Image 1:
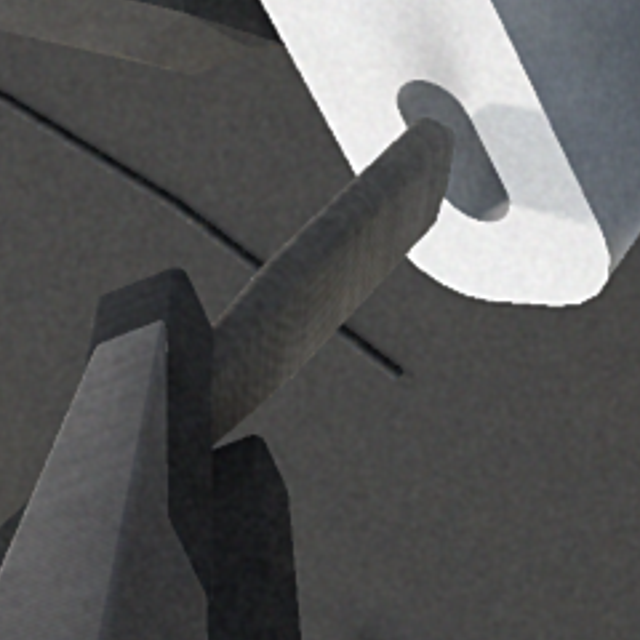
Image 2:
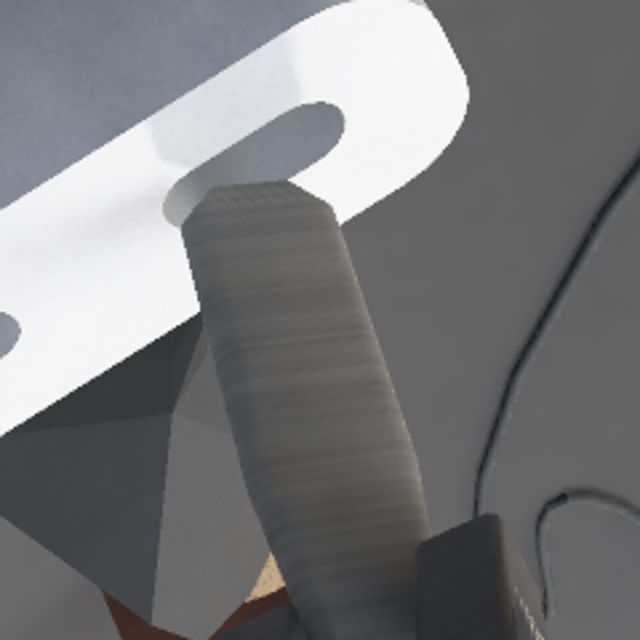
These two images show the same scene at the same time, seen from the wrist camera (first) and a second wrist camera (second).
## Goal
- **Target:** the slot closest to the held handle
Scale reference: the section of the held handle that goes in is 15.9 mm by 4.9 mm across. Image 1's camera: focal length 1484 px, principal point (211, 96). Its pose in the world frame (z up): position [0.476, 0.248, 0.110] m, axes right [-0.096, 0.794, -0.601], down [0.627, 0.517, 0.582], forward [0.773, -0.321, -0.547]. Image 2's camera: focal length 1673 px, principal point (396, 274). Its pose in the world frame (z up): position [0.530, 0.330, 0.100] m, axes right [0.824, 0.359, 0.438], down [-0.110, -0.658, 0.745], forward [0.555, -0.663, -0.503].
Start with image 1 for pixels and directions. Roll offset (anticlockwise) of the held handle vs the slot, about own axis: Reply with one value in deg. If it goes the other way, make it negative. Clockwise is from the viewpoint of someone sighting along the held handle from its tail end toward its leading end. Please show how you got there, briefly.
Across its leading end, its midline runs from (429, 153) to (451, 162)
Matched to the slot, that would run from (430, 159) to (450, 156)
So it's rolled about 30° clockwise
Answer: -30
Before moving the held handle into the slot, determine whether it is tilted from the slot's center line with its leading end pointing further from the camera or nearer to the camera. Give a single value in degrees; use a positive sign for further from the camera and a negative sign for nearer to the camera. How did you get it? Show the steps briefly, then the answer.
If it were straight, the held handle would be seen about 53° from end-on
It's seen about 42° from end-on
Its tail end leans 53 - 42 = 11° nearer to the camera, so its leading end points further from the camera
Answer: 11
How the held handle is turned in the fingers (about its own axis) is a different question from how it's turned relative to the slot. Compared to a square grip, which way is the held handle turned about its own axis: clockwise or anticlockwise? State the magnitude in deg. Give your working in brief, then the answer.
Across its leading end, its midline runs from (429, 153) to (451, 162)
Square in the fingers, that would run from (430, 159) to (450, 156)
So it's rolled about 31° clockwise
Answer: Clockwise, 31°
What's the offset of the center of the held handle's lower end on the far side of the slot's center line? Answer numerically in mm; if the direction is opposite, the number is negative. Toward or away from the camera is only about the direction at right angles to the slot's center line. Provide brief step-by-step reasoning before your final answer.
Image 1: leading end at (440, 157), slot at (452, 152)
Image 2: leading end at (249, 192), slot at (254, 166)
Let g be the gap along the axis, d the offset away from image 1's camera, and s the offset to the right in image 1
s ≈ -0.7 mm
In image 1 it looks 1.4 mm out along the axis: 0.79 g + 0.61 d = 1.4
In image 2 it looks -1.8 mm across the axis (right is positive): 0.65 d + 0.76 s = -1.8
Solving: g = 3.3 mm, d = -2.0 mm
Answer: -2.0
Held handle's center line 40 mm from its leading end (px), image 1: (252, 347)
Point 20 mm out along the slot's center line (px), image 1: (362, 259)
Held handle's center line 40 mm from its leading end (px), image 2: (346, 522)
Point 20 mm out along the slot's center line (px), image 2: (335, 312)
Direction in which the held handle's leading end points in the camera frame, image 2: [-0.27, -0.76, 0.60]
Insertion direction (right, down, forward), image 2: [-0.44, -0.75, 0.50]
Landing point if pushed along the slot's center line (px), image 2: (237, 170)
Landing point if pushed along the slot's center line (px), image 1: (454, 141)
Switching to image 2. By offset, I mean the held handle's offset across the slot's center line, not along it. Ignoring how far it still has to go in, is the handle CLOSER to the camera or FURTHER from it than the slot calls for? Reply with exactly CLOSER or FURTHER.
CLOSER
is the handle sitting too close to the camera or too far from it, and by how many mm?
too close to the camera, 1.0 mm
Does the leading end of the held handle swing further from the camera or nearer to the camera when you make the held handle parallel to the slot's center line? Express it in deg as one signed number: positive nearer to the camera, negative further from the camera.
7
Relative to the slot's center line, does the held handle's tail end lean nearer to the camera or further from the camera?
Nearer
